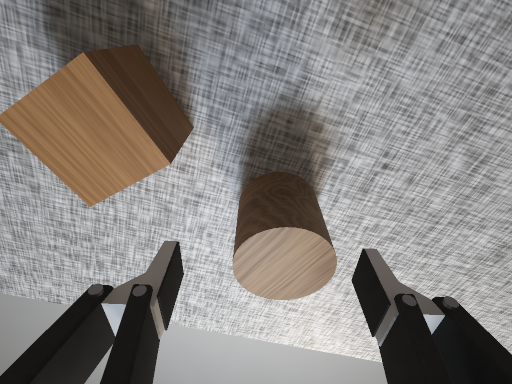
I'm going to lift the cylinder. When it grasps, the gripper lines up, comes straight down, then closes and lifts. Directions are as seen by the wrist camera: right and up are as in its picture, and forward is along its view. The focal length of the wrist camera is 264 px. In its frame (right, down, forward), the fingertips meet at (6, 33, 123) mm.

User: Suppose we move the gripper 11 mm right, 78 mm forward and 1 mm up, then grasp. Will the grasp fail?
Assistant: No

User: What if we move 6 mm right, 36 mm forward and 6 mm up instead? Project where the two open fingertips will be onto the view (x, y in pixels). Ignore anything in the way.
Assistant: (209, 233) and (344, 239)

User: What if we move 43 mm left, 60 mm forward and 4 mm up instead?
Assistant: (144, 231) and (262, 235)
